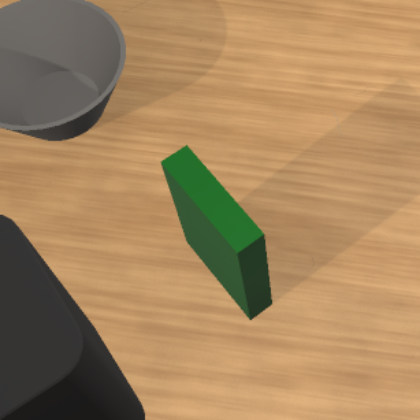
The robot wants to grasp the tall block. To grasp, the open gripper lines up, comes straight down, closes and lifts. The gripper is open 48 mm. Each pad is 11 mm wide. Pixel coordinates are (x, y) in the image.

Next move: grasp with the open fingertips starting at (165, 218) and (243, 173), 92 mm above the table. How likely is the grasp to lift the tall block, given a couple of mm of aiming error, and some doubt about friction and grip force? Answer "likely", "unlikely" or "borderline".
likely
